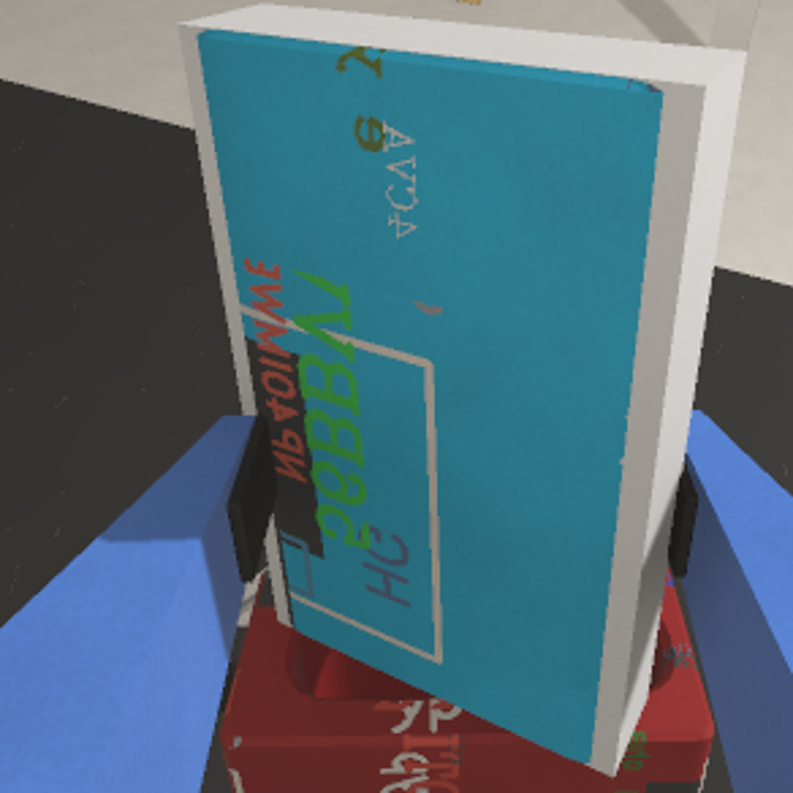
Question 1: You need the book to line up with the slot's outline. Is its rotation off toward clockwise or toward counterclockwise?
It's off toward clockwise.
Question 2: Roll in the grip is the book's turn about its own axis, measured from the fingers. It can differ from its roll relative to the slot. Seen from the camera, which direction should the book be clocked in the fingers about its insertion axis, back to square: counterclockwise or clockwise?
counterclockwise
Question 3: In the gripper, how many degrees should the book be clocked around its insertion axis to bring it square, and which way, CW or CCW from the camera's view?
29.1° CCW
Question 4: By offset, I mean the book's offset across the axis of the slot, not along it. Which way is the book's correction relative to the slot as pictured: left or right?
Right
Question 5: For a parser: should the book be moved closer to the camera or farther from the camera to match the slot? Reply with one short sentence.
It should be moved farther from the camera.
